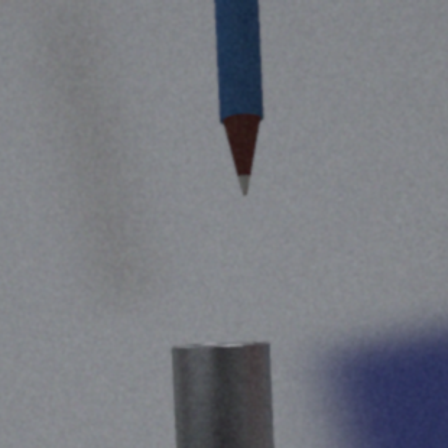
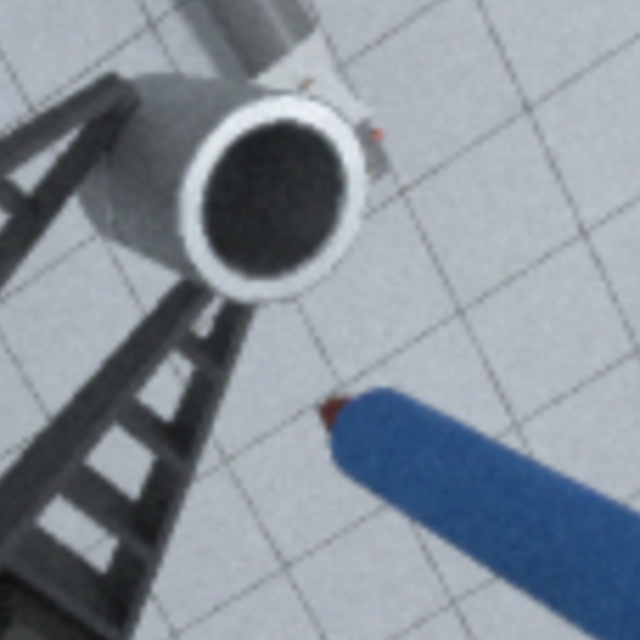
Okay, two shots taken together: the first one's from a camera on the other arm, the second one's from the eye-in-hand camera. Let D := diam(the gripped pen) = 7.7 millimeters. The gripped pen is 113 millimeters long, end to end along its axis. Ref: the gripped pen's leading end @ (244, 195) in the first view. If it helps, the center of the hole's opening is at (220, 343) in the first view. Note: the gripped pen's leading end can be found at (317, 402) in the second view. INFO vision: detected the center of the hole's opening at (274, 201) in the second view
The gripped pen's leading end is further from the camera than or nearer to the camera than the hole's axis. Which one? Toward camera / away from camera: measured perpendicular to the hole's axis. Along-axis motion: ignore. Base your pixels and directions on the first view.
nearer
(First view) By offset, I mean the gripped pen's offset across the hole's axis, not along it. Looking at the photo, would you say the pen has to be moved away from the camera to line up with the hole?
Yes
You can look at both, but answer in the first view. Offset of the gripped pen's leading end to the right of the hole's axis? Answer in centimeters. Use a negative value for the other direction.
0.58
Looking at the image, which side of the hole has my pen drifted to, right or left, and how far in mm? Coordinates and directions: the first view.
Right, 5.8 mm
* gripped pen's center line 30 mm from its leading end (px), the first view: (237, 21)
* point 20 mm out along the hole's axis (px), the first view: (215, 241)
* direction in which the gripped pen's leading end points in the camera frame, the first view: [0.05, 1.00, 0.04]
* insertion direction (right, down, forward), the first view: [0.05, 1.00, 0.04]
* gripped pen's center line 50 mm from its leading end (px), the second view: (598, 565)
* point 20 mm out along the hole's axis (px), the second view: (350, 226)
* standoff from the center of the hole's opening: 2.60 cm
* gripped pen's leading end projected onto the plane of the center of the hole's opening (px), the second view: (225, 348)
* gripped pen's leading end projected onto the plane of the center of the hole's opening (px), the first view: (251, 343)
